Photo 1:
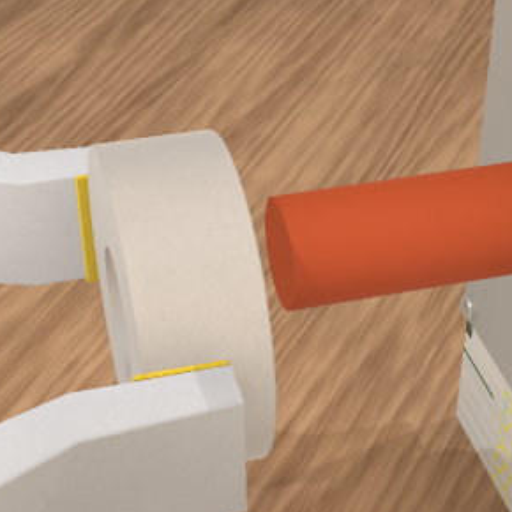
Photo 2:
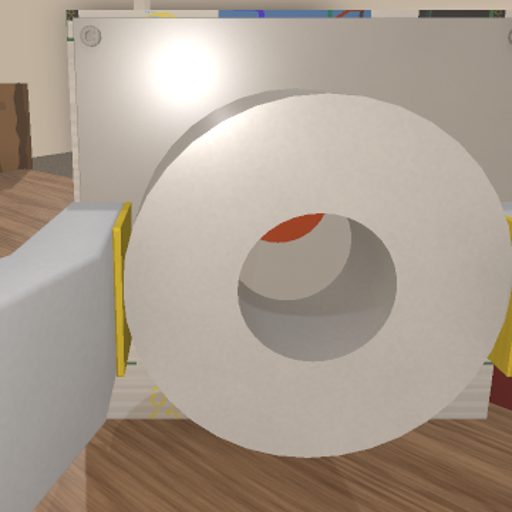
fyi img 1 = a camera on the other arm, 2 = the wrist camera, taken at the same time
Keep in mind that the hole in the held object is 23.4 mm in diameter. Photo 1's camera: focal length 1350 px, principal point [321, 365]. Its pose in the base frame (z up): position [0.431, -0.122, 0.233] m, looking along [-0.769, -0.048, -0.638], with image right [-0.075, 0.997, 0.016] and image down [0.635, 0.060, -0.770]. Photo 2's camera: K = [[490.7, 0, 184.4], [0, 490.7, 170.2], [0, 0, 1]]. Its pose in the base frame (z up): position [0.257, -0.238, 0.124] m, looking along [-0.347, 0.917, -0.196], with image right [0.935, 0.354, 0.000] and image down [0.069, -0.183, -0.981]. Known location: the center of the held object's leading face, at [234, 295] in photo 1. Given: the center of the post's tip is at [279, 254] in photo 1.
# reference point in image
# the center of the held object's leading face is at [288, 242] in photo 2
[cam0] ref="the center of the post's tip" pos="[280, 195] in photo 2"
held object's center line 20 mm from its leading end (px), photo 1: [119, 313]
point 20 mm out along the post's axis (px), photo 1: [164, 271]
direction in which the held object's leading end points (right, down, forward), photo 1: [0.96, -0.17, 0.22]
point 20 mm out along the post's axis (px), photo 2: [303, 226]
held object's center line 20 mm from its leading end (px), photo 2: [316, 288]
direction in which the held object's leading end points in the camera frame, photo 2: [0.00, -0.20, 0.98]
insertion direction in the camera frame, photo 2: [0.00, -0.20, 0.98]
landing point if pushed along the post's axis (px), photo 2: [280, 229]
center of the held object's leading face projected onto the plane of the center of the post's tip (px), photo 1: [280, 288]
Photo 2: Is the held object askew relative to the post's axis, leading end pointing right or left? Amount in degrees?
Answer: 0 degrees
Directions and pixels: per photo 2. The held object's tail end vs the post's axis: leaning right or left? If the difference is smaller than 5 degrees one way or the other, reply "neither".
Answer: neither
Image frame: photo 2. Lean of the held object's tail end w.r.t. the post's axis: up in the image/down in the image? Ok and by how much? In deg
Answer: 0 degrees
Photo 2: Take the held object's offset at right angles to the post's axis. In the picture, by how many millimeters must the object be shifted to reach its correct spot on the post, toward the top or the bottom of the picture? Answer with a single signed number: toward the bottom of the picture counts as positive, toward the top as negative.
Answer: -7.0 mm
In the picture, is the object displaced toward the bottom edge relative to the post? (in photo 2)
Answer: Yes
